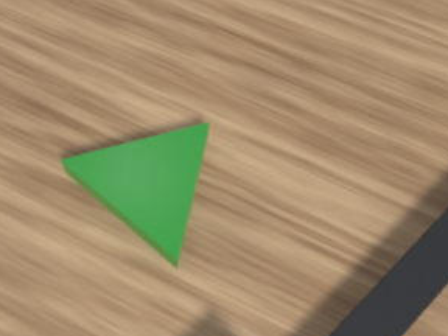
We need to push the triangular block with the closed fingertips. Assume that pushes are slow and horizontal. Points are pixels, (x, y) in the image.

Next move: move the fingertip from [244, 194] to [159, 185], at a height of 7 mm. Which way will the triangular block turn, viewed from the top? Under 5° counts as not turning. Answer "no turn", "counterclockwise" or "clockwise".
no turn
